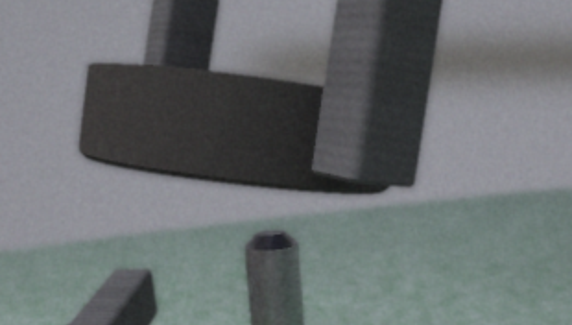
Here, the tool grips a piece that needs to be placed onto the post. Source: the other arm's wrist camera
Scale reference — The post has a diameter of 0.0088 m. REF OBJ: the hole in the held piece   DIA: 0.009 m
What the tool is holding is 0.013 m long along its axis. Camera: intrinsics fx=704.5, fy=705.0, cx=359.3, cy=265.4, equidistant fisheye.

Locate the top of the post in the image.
[270, 232]

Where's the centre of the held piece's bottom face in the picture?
[234, 169]

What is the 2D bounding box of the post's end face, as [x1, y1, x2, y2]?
[255, 229, 286, 235]

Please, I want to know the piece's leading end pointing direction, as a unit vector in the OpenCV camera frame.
[-0.15, 0.97, 0.19]

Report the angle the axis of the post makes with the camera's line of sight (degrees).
80

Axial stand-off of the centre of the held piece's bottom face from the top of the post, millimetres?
10 mm

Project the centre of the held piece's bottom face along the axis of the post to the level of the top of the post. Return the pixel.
[239, 236]

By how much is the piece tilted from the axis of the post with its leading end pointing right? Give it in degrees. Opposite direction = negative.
-11

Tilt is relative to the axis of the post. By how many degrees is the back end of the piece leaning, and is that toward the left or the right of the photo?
11°, toward the right.

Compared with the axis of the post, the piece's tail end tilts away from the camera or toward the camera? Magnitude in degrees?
0°
